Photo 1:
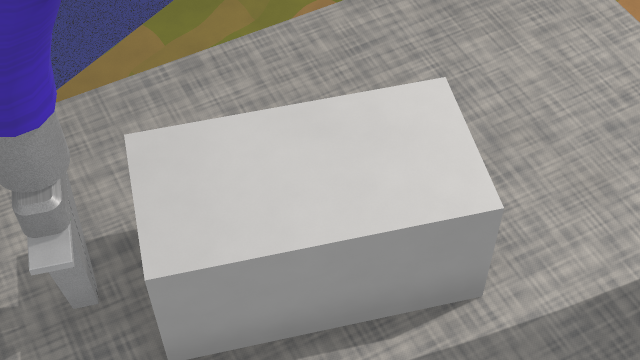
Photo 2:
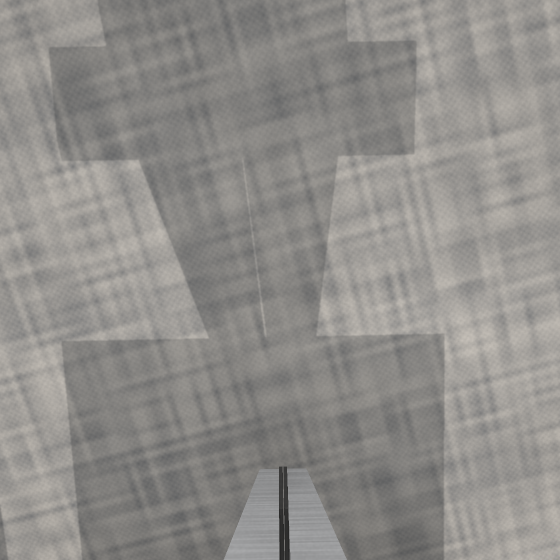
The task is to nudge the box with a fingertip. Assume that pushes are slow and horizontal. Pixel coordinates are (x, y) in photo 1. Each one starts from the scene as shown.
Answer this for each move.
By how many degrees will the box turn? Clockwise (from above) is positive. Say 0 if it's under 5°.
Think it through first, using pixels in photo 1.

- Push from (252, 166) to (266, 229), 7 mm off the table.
Center of mass: (309, 218)
Looking along the push, its line passes 25 mm right of the center of mass.
Pushing on the right turns it counterclockwise.
Answer: -14

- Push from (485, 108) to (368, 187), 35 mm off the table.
Center of mass: (309, 218)
Looking along the push, its line passes 1 mm right of the center of mass.
That leaves almost no lever to turn it.
Answer: 0

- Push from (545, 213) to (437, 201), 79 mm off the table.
Center of mass: (309, 218)
Looking along the push, its line passes 2 mm right of the center of mass.
That leaves almost no lever to turn it.
Answer: 0

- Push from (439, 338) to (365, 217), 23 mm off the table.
Center of mass: (309, 218)
Looking along the push, its line passes 41 mm right of the center of mass.
Pushing on the right turns it counterclockwise.
Answer: -33
